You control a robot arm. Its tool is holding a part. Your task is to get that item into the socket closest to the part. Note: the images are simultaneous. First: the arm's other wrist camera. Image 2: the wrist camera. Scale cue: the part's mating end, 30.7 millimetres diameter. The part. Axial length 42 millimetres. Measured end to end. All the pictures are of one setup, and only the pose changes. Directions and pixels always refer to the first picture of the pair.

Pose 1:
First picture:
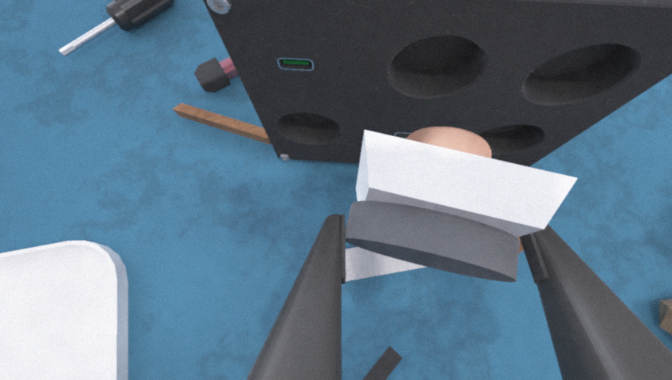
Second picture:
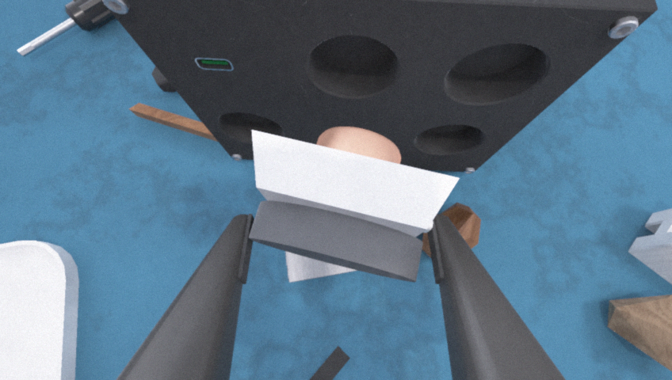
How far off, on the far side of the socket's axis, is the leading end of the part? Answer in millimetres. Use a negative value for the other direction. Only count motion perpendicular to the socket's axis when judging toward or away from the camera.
4.0

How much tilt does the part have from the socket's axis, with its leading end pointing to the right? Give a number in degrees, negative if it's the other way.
10.2
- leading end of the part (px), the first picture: (445, 147)
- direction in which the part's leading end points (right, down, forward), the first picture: [0.25, -0.93, 0.28]

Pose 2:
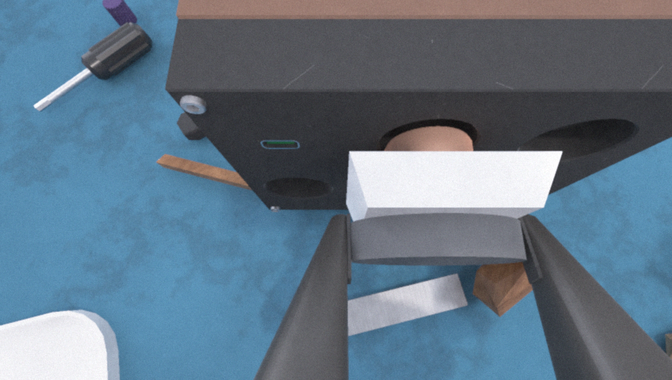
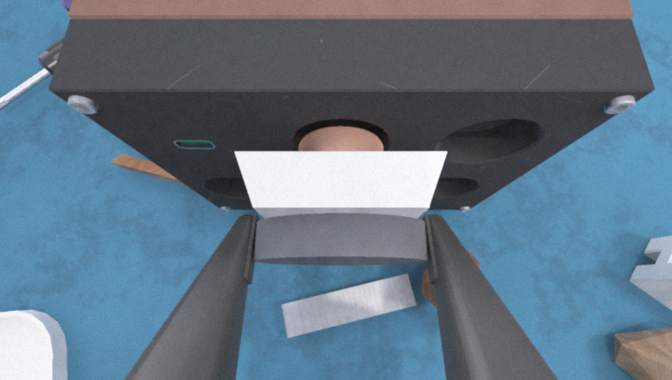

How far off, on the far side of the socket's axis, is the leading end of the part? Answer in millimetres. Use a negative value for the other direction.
0.0

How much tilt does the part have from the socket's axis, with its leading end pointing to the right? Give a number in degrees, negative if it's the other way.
0.0
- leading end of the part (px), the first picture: (426, 146)
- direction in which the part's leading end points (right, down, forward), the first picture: [0.00, -0.96, 0.30]

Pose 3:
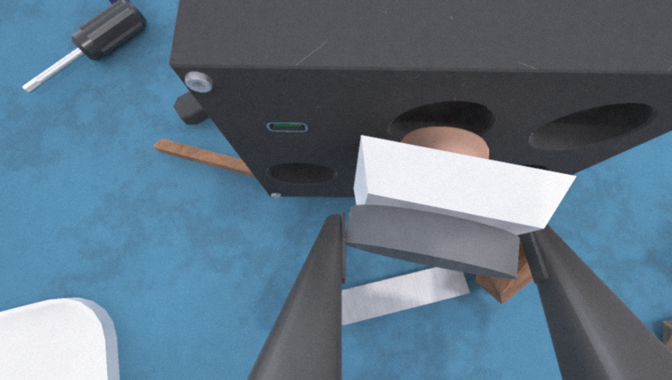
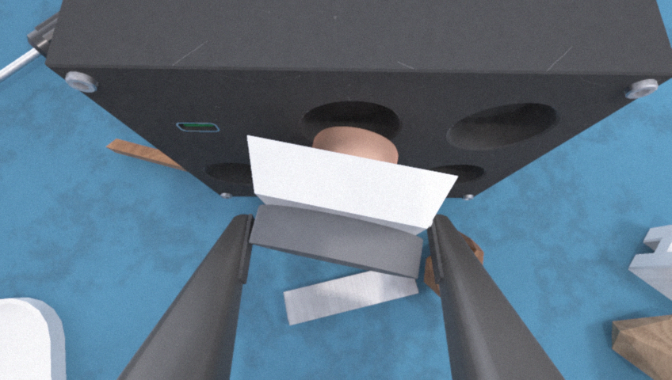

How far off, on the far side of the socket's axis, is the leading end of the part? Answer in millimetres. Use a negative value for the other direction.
4.3

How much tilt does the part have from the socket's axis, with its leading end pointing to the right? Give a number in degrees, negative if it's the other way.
11.2
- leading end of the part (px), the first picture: (442, 146)
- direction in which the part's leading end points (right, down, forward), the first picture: [0.20, -0.95, 0.25]
